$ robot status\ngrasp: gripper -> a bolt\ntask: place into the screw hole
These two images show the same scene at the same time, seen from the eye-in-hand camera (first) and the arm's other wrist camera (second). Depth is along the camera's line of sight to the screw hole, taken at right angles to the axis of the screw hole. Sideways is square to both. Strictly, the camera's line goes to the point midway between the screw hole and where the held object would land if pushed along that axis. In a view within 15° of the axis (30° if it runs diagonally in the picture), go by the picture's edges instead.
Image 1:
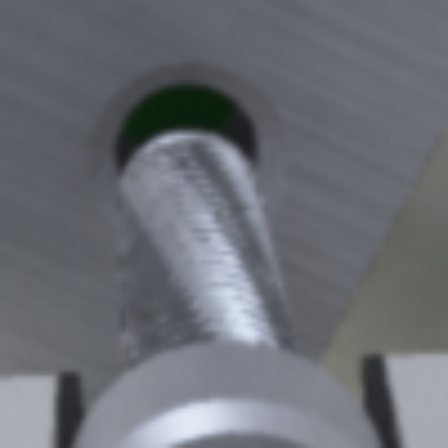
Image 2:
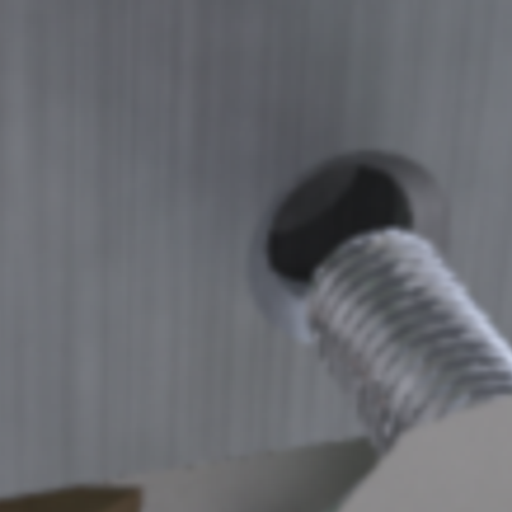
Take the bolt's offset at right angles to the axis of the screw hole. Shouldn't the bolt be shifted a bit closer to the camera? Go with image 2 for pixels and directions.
No
